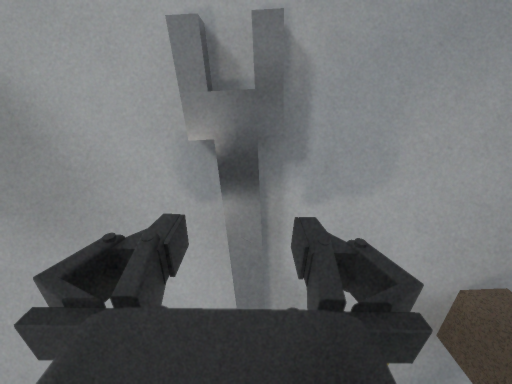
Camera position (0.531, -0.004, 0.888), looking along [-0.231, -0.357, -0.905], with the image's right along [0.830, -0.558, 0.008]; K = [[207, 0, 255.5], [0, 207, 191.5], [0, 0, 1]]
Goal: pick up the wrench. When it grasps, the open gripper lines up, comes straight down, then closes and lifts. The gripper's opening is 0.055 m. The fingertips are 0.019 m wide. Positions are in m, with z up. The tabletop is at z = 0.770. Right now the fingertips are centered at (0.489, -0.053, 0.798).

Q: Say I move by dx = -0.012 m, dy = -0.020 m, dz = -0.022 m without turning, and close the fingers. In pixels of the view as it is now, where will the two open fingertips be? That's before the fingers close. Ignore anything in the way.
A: (203, 239) and (285, 241)

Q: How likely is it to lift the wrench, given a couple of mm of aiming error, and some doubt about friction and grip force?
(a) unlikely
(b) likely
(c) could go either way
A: b

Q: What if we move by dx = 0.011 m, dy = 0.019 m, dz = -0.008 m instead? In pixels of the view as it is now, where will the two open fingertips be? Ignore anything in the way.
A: (183, 184) and (290, 187)
